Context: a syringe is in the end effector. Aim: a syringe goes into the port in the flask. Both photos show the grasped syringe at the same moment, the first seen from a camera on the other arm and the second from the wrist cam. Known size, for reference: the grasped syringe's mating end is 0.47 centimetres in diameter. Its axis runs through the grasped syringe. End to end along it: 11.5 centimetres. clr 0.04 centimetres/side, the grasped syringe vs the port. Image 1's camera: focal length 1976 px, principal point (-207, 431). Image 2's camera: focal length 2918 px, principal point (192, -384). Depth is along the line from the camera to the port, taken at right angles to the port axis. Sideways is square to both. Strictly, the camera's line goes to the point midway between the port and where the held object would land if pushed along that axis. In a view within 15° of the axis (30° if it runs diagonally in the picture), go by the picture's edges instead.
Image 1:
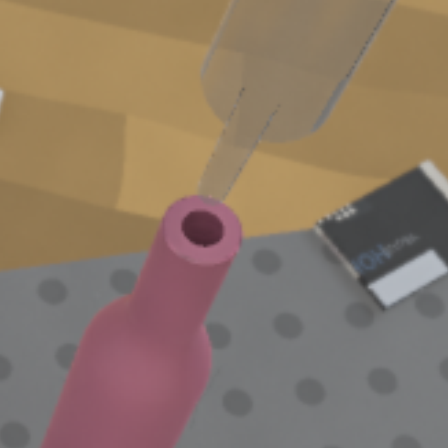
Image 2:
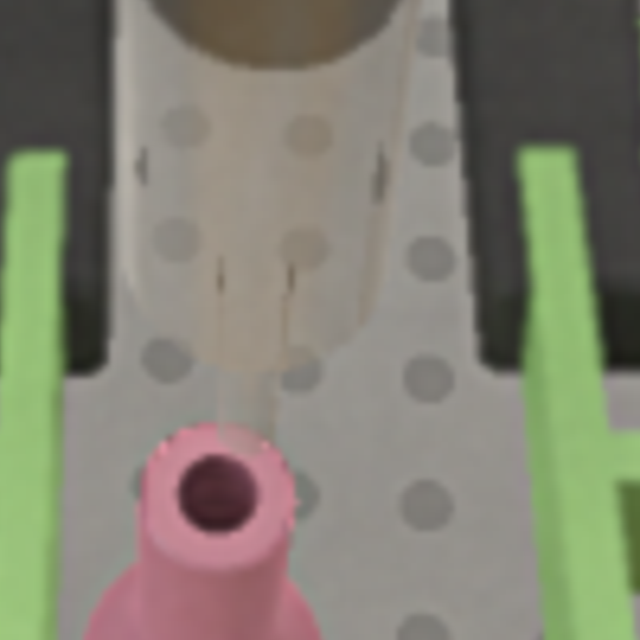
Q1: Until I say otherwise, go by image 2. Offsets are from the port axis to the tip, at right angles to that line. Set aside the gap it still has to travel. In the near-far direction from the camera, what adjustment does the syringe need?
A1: Move it nearer the camera.
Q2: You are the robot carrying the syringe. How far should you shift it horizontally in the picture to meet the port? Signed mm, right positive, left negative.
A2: -1.5 mm
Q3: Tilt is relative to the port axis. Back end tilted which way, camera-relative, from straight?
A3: Away from the camera.
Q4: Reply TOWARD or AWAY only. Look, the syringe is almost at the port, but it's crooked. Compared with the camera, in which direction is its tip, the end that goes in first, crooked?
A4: TOWARD
